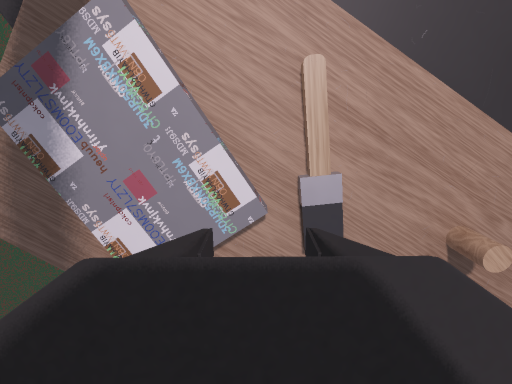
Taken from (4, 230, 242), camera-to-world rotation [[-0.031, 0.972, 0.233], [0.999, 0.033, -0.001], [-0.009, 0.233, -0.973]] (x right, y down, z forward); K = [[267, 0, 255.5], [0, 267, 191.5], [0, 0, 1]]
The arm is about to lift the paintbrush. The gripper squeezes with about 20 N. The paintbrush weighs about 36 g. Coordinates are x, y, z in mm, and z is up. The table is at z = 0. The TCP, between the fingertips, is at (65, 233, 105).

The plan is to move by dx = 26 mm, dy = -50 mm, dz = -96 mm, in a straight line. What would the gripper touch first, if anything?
The book

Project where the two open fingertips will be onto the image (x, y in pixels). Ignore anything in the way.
(176, 222) and (231, 222)

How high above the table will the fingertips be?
9 mm

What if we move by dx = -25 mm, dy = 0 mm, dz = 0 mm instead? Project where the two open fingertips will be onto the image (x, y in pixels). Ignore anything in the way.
(213, 197) and (308, 197)

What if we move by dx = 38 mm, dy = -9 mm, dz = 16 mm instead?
(191, 319) and (287, 319)

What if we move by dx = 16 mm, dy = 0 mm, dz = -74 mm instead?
(227, 222) and (288, 221)

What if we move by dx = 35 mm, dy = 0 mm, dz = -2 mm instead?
(214, 294) and (300, 294)
